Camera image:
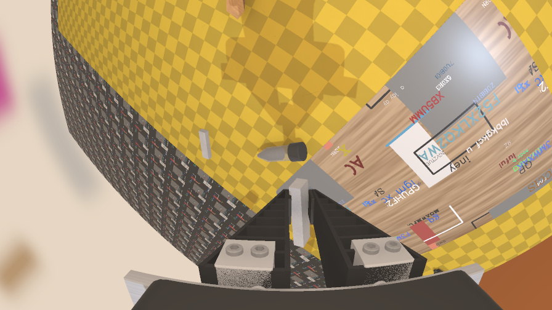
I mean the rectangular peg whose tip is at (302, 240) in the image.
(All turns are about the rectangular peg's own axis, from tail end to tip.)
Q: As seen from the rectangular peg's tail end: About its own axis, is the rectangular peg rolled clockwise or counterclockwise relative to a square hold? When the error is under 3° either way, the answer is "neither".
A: Clockwise
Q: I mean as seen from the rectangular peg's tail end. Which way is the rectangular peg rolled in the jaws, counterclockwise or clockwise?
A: Clockwise
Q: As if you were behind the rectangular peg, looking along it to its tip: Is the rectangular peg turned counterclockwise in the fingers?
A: No
